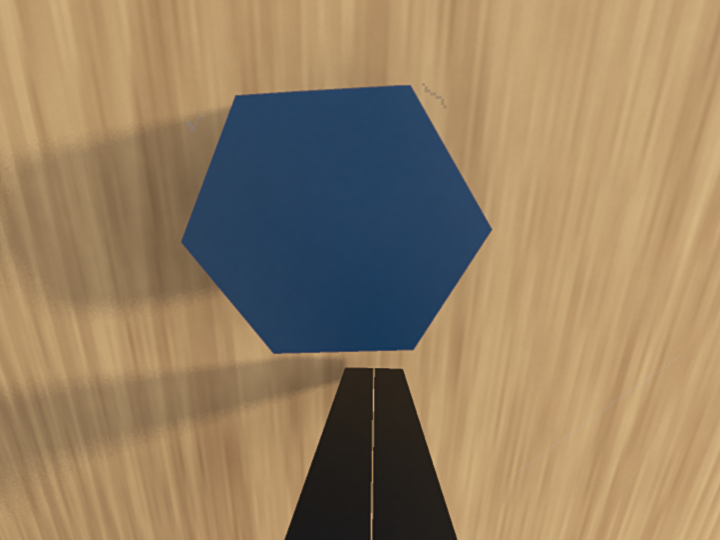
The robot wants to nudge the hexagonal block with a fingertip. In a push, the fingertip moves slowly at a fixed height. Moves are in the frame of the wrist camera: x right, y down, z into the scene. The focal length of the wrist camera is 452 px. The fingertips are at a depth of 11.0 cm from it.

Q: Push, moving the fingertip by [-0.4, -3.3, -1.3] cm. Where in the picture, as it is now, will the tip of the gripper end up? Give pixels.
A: [356, 239]

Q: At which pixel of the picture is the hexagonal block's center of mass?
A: [344, 199]

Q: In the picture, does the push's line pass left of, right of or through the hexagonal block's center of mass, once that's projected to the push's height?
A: Through it

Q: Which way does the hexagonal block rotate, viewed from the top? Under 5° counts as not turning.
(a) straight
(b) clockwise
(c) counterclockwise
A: a
